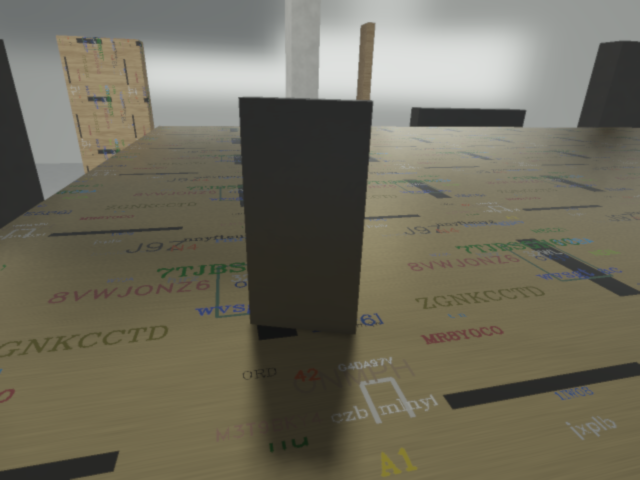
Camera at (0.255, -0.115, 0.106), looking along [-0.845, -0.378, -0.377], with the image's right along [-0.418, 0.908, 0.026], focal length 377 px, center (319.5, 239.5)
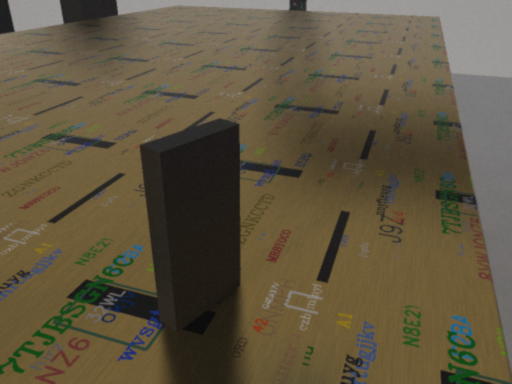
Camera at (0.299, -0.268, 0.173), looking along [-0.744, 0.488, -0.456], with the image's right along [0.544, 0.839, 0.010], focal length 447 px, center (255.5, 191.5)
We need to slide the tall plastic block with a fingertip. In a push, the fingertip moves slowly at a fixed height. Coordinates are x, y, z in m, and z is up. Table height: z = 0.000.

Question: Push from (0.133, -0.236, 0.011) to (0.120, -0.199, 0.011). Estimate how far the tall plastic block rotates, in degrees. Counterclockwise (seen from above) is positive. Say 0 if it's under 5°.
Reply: 0
